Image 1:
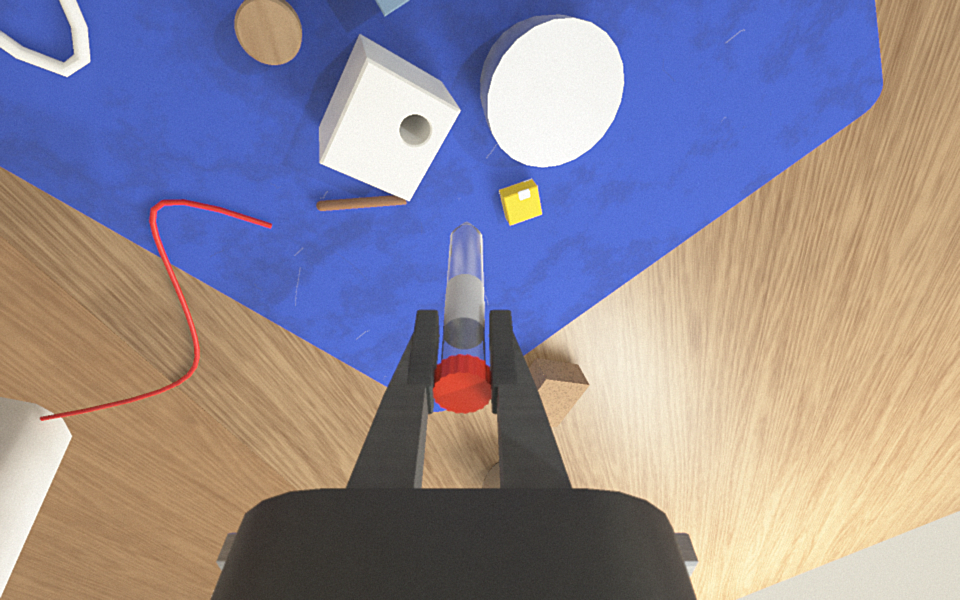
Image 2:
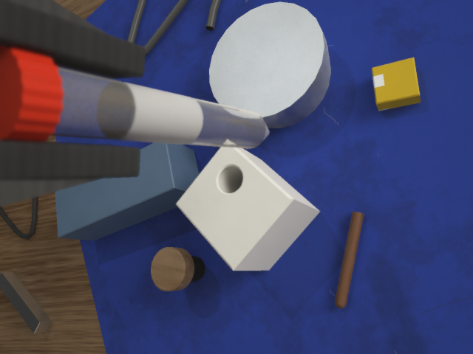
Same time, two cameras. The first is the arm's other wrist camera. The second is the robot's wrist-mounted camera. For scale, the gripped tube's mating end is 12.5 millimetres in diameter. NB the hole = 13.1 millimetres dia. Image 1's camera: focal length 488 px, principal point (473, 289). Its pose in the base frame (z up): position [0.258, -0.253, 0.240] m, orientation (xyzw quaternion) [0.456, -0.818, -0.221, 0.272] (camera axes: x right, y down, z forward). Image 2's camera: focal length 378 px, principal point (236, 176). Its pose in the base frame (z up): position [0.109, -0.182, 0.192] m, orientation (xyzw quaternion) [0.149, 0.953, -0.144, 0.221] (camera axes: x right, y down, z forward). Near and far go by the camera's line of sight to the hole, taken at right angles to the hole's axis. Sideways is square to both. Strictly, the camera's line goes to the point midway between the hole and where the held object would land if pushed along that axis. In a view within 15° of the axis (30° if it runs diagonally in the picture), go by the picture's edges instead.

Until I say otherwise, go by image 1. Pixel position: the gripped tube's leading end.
(466, 225)

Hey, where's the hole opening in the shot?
(415, 130)

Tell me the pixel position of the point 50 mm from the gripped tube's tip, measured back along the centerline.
(464, 298)

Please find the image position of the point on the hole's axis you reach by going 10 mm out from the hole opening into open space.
(419, 139)

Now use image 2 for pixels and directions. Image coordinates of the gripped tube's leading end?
(265, 132)

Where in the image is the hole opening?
(229, 179)

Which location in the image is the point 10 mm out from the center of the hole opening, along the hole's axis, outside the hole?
(218, 174)

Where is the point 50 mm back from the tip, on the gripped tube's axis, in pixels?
(171, 118)

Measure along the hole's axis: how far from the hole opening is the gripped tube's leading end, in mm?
30.7 mm

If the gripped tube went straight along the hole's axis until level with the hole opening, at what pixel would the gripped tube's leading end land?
(293, 154)

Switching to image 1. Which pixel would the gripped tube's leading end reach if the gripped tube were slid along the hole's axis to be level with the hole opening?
(450, 190)

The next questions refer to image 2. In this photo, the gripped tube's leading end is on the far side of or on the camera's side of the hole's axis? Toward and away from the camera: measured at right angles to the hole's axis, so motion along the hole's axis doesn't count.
Camera's side

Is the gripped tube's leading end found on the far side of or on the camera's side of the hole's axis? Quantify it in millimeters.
Camera's side, 22.1 mm

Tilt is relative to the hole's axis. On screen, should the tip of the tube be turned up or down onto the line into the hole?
down

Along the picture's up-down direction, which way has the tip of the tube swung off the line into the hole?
Upward

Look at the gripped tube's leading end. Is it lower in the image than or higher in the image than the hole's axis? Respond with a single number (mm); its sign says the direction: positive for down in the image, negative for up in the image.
-23.9

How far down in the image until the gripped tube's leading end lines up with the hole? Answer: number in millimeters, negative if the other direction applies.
+23.9
